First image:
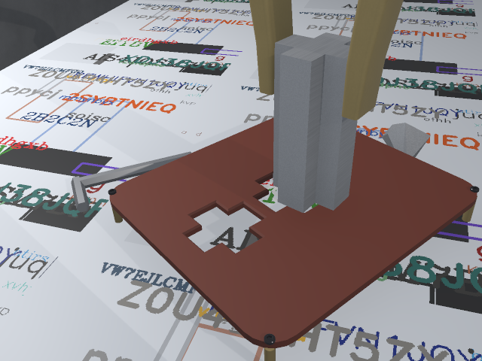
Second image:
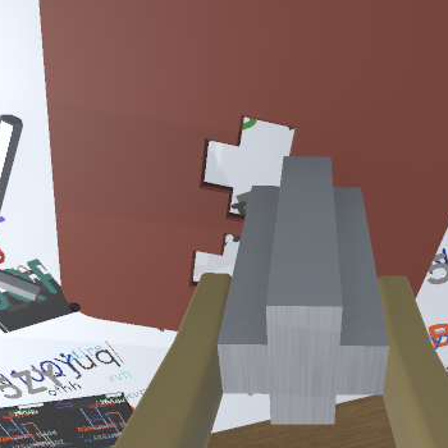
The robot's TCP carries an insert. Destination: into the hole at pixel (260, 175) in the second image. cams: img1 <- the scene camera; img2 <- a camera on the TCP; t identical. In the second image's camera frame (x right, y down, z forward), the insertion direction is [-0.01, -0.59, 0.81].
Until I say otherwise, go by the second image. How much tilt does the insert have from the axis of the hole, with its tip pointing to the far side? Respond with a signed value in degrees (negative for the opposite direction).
1

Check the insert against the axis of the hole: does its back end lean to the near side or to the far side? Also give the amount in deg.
near side, 1 degree

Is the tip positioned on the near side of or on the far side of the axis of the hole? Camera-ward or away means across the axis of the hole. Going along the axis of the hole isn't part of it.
far side

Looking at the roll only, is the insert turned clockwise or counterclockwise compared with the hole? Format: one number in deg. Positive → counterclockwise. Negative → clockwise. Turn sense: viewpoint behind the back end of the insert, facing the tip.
12

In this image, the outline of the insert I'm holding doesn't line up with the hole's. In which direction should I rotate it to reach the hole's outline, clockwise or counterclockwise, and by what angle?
Clockwise, 12°.

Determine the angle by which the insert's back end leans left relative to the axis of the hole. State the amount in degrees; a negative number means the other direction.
0
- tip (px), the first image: (310, 190)
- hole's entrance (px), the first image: (290, 189)
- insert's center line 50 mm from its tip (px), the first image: (315, 111)
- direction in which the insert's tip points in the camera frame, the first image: [0.03, 0.83, 0.55]
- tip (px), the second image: (306, 206)
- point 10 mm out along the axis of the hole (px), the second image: (257, 187)
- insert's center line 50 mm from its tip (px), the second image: (304, 286)
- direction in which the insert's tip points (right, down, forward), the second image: [-0.01, -0.57, 0.82]
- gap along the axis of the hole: 10.8 mm
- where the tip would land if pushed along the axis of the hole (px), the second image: (306, 193)
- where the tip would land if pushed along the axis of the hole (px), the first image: (309, 205)

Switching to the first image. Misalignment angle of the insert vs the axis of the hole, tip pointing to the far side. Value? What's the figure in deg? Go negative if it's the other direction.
-1
